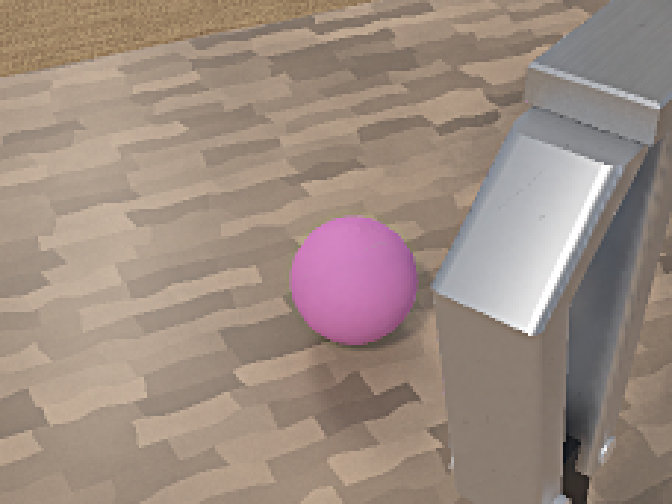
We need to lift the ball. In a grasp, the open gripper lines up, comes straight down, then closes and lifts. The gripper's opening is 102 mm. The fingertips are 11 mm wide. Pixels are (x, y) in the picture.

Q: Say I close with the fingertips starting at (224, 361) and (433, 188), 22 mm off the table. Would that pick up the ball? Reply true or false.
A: true
